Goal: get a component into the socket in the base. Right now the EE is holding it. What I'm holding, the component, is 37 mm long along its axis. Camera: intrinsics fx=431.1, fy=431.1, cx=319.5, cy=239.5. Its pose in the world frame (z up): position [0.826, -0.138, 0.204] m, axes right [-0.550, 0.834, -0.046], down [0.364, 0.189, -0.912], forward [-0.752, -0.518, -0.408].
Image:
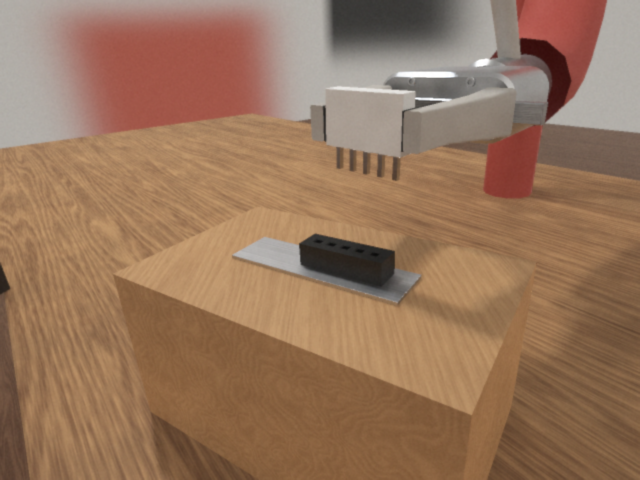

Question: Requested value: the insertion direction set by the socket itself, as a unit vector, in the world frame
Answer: [0.00, 0.00, -1.00]

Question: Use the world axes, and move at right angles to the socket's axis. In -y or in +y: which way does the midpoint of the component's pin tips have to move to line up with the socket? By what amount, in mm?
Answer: 8 mm -y

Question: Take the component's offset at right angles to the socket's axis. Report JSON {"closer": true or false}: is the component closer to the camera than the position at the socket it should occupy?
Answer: {"closer": false}

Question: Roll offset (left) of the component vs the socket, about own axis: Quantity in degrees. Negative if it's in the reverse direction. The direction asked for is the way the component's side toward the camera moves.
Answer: 9

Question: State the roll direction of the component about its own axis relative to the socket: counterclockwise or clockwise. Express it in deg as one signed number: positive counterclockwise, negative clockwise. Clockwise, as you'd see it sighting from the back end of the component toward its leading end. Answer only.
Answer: -9

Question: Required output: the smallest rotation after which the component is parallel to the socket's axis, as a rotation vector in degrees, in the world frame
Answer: [1, 0, 0]

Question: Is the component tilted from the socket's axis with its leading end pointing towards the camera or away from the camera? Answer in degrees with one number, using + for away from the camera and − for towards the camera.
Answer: 1

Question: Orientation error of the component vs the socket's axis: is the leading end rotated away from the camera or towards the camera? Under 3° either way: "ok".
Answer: ok
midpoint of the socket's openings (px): (345, 247)
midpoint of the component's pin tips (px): (366, 173)
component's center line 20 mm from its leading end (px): (367, 130)
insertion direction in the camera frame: [0.05, 0.91, 0.41]
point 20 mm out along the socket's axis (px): (344, 209)
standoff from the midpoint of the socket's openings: 36 mm
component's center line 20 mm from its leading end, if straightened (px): (366, 130)
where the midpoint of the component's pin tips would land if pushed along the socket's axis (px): (366, 244)
